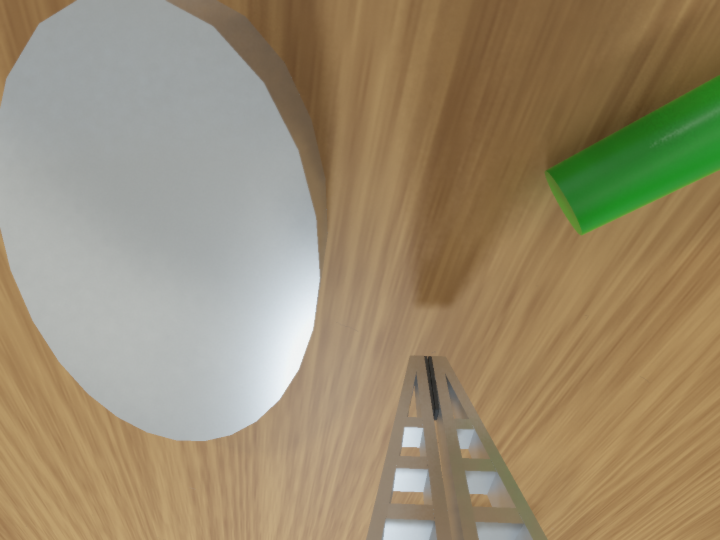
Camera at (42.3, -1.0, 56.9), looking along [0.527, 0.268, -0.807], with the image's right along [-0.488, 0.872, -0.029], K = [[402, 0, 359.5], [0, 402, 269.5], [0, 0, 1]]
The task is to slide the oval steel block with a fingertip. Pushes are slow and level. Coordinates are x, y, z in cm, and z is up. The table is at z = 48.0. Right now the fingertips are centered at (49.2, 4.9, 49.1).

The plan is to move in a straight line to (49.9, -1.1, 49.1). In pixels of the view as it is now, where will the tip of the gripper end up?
(219, 295)

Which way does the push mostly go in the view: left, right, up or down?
left

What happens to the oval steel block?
It slides along with almost no turn.

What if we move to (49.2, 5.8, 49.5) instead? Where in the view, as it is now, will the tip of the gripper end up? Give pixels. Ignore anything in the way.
(454, 383)

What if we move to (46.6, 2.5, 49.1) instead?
(409, 262)

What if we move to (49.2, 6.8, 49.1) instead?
(481, 384)
